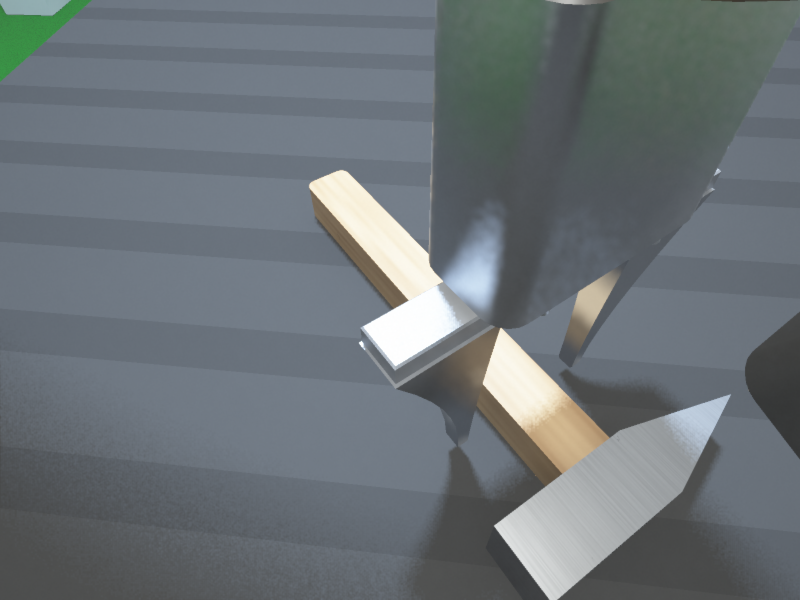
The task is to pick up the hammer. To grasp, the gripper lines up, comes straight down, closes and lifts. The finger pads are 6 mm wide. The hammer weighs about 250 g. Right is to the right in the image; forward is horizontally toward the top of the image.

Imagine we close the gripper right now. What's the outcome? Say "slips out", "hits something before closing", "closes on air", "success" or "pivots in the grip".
success
